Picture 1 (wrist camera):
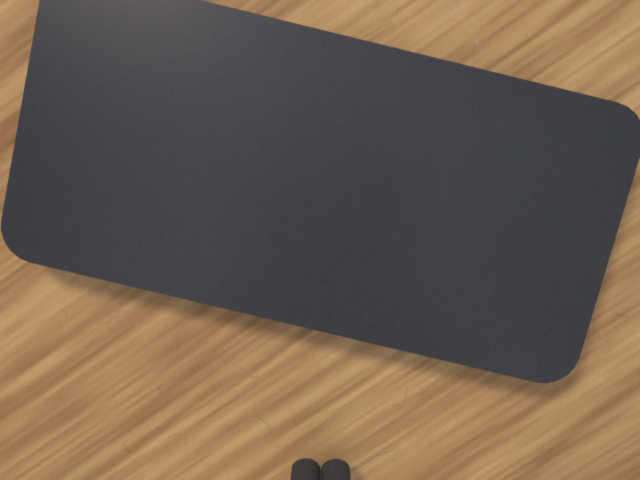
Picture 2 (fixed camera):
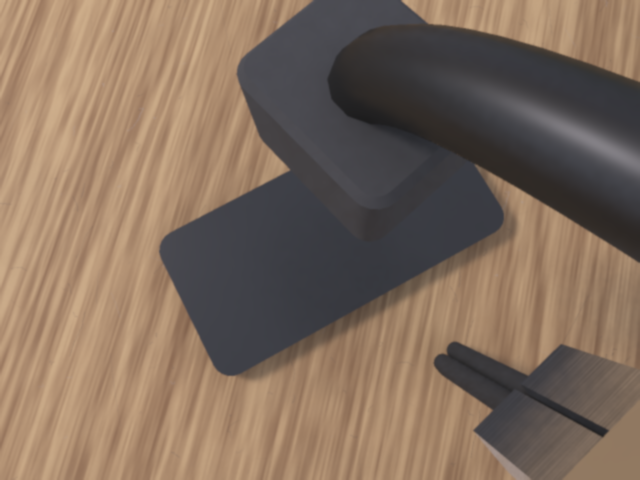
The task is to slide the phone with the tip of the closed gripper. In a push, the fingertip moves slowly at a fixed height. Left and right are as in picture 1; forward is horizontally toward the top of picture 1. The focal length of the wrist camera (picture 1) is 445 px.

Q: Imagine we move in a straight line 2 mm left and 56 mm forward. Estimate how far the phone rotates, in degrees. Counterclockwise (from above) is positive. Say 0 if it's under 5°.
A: 0
